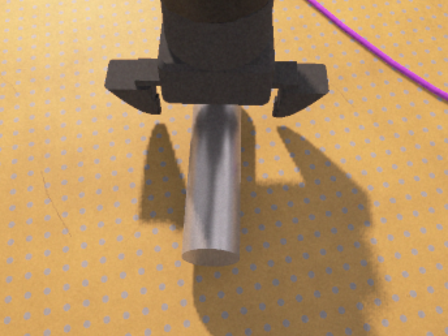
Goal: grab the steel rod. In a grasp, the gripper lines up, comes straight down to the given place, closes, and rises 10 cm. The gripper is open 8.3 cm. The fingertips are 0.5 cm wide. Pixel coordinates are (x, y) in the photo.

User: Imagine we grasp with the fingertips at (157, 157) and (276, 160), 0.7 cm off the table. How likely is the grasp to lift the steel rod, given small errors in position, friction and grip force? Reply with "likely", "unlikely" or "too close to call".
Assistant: likely
